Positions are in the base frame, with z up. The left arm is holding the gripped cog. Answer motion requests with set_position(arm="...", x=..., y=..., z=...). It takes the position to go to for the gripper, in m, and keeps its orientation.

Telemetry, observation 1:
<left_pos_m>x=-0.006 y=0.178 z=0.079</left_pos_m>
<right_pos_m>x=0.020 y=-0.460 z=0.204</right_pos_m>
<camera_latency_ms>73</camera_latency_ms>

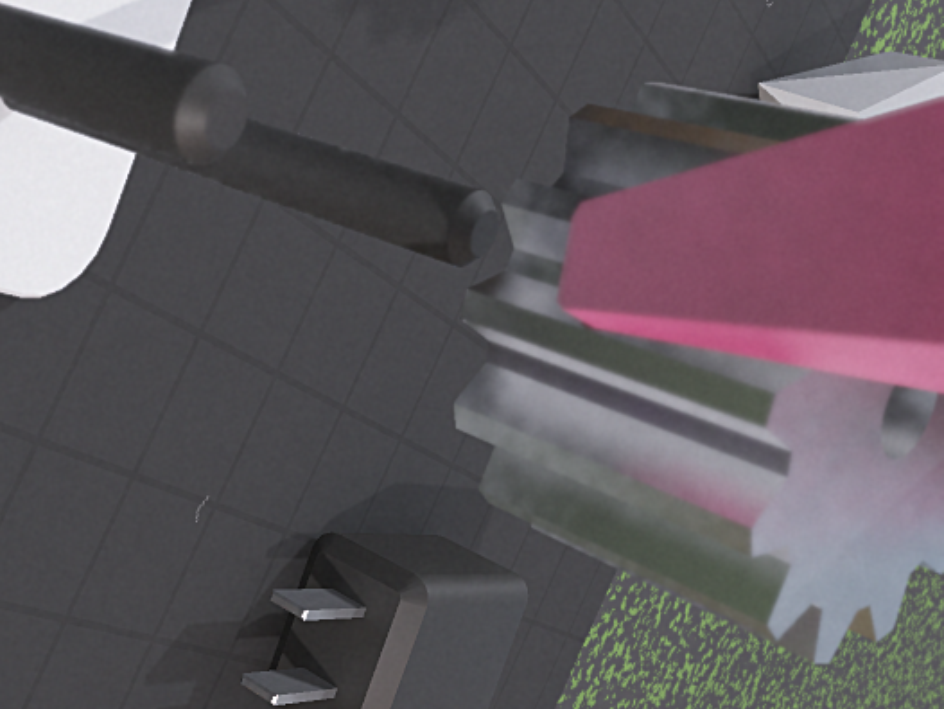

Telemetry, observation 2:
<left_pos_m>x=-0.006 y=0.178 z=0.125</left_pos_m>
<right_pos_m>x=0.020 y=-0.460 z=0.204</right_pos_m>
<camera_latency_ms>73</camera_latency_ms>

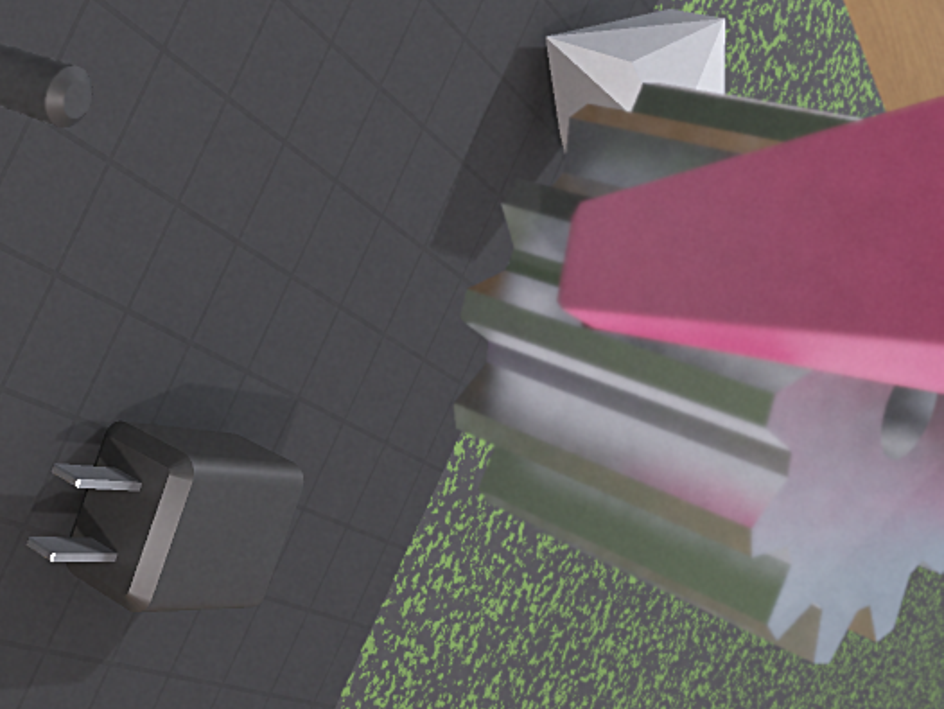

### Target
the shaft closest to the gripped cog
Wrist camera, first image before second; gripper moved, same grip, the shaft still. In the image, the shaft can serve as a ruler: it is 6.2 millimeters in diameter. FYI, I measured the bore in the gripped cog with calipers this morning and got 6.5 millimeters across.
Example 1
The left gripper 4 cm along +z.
set_position(arm="left", x=-0.006, y=0.178, z=0.165)
